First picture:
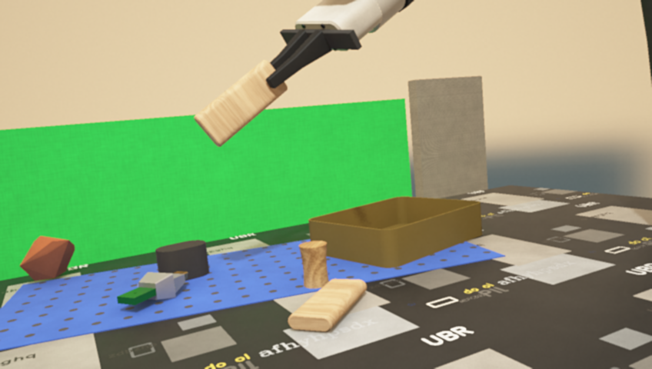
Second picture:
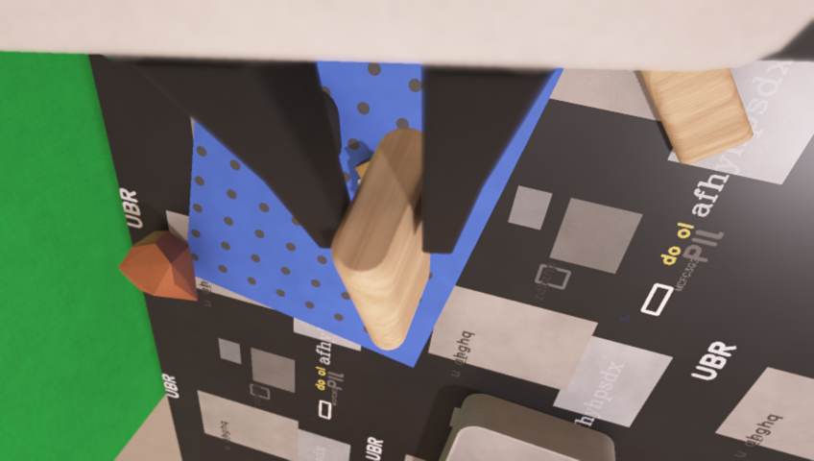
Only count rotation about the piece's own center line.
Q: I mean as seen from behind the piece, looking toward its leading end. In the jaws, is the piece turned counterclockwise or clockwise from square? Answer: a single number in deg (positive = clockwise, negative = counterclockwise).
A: 18

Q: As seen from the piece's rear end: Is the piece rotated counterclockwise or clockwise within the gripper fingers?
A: Clockwise
